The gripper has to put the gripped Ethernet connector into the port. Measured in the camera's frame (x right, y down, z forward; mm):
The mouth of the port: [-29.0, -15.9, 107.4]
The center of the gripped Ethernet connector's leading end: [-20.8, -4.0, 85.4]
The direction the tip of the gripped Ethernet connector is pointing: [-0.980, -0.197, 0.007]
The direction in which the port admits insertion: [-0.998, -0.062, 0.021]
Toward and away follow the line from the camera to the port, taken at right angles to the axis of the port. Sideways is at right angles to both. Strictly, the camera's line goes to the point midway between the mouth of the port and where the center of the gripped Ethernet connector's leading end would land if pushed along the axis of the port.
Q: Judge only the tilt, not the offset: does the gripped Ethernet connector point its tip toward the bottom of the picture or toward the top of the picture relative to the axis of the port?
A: Up
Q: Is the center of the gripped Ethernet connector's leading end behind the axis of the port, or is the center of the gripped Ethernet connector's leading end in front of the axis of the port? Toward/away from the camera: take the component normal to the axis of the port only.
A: In front
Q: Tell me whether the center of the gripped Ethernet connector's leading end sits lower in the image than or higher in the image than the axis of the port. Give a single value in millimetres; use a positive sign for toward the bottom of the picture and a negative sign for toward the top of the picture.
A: 9.4
